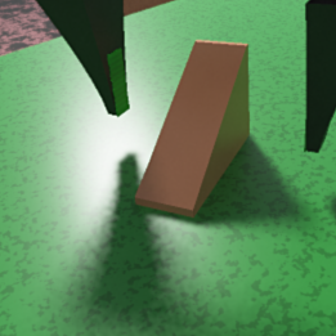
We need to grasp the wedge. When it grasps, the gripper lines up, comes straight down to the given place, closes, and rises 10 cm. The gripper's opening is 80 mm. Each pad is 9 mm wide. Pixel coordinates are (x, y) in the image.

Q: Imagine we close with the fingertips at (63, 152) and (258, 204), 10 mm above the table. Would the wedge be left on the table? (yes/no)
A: yes
